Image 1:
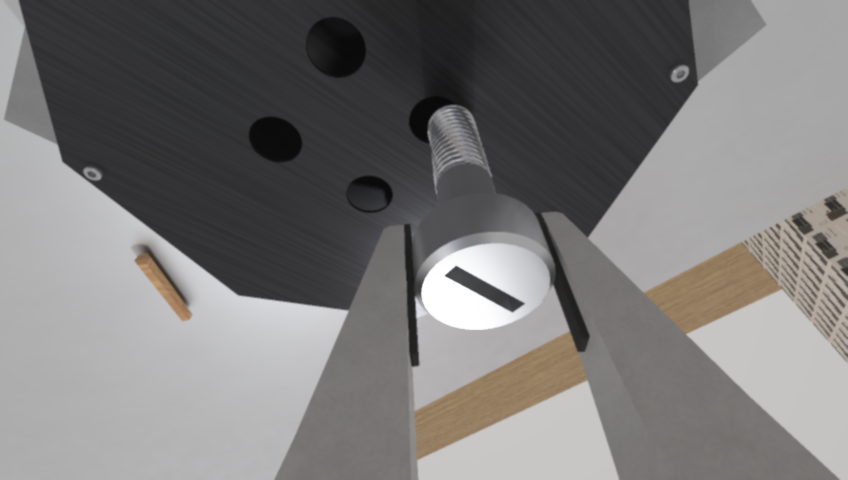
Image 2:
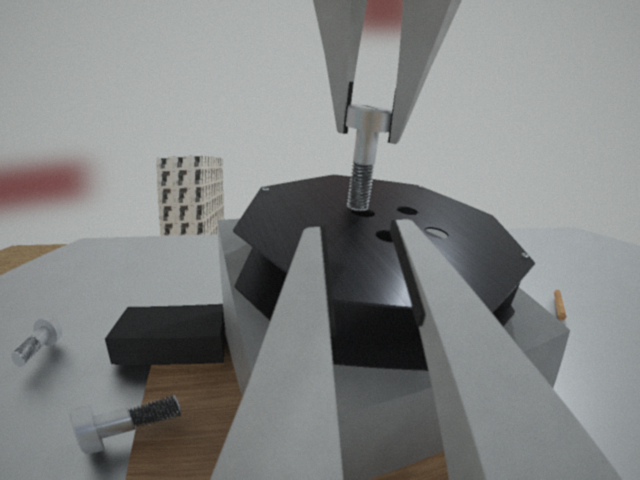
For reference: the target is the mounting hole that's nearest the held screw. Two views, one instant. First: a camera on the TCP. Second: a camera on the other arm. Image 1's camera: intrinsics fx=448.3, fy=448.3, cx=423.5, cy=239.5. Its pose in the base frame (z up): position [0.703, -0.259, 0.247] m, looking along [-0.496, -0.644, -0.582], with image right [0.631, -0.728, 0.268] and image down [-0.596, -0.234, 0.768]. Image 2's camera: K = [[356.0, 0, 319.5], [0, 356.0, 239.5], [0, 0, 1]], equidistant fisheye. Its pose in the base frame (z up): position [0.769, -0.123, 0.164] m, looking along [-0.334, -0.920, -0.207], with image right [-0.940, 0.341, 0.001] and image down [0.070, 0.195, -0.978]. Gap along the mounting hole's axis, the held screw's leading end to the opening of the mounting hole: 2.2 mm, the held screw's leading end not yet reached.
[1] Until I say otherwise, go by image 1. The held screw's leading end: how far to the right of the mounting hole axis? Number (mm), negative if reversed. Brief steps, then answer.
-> Leading end at [451, 126], mounting hole at [434, 121]
Gap along the axis ≈ 2.2 mm
Pushed straight in, it lands at [450, 122]
Its miss has a component of 15.2 px right
Scale that way ≈ 3.01 px/mm
Offset = 15.2 / 3.01 = 5.0 mm
=> +5.0
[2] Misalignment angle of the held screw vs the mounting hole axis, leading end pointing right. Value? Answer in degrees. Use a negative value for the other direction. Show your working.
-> Leading end at [451, 126]
50 mm back along its center line: [472, 224]
If it were straight, that would be at [472, 224]
The difference has a component of 0.2 px left
At about 4.05 px/mm, that's 0.2 / 4.05 = 0.0 mm
Its tail end leans asin(0.0 / 50) = 0° that way
=> 0
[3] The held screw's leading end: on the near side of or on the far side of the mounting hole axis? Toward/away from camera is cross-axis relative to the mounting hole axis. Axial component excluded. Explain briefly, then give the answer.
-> Image 1: leading end at [451, 126], mounting hole at [434, 121]
Image 2: leading end at [357, 207], mounting hole at [363, 212]
Let g be the gap along the axis, d the offset away from image 1's camera, and s the offset to the right in image 1
s ≈ 5.0 mm
In image 1 it looks 2.5 mm out along the axis: 0.47 g + 0.88 d - 0.03 s = 2.5
In image 2 it looks 3.1 mm out along the axis: 0.93 g + 0.36 d + 0.07 s = 3.1
Solving: g = 2.3 mm, d = 1.8 mm
=> Far side
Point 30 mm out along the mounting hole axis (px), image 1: [443, 171]
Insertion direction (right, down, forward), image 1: [-0.06, -0.67, 0.74]
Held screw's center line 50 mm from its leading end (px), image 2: [366, 138]
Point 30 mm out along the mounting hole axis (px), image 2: [369, 172]
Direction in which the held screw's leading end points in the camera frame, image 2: [-0.09, 0.89, 0.45]
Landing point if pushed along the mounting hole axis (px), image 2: [356, 210]
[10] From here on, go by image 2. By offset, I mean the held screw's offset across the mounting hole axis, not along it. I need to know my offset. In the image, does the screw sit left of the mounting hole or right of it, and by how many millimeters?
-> Left of it, 4.6 mm
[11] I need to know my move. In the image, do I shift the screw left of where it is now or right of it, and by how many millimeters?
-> Right of it, 4.6 mm
